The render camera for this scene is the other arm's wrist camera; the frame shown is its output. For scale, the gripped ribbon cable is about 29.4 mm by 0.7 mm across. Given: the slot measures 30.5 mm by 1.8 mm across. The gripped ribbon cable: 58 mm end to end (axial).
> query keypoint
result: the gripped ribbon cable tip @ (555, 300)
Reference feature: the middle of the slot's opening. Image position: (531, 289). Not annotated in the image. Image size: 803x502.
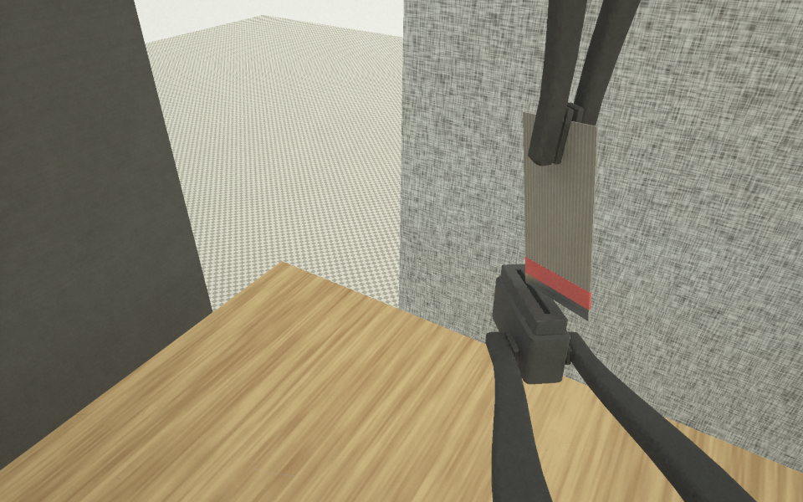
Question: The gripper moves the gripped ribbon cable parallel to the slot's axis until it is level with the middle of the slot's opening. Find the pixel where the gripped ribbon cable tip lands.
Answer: (554, 304)
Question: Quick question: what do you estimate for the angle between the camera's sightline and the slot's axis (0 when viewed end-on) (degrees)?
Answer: 62 degrees
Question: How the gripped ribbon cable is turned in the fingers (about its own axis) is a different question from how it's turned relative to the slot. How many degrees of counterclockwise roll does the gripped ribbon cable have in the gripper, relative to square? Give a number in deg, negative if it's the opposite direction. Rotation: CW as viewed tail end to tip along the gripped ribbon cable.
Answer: 0
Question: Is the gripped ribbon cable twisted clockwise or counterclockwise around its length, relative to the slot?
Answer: counterclockwise
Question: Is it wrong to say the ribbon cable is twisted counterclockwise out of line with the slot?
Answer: No
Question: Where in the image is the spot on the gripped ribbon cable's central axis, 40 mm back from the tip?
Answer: (556, 182)
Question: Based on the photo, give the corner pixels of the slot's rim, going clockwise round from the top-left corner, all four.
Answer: (515, 269), (520, 268), (550, 313), (545, 313)
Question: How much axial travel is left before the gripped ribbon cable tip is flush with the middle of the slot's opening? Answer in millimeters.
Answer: 1.7 mm
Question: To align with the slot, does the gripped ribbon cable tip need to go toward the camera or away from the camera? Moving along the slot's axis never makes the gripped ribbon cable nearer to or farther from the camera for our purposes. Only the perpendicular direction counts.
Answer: away
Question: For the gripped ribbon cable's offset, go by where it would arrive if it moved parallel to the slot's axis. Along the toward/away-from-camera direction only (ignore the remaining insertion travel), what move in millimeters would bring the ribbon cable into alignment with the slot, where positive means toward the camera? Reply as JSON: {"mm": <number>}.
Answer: {"mm": -7.9}
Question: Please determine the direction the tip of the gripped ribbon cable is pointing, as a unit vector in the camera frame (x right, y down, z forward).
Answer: [0.12, 0.89, 0.44]
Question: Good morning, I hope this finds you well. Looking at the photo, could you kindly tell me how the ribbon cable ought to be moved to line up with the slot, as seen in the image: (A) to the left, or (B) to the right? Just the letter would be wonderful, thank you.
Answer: A
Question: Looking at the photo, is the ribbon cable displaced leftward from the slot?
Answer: No
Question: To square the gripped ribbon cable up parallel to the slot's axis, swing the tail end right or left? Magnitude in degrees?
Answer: right, 7 degrees
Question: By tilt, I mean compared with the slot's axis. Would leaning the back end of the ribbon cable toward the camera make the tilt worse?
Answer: Yes
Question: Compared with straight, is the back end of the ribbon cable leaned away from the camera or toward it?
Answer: Toward the camera
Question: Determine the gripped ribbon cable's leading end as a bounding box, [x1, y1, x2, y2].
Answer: [526, 282, 588, 320]
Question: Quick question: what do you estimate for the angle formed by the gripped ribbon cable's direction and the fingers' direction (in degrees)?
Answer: 13 degrees
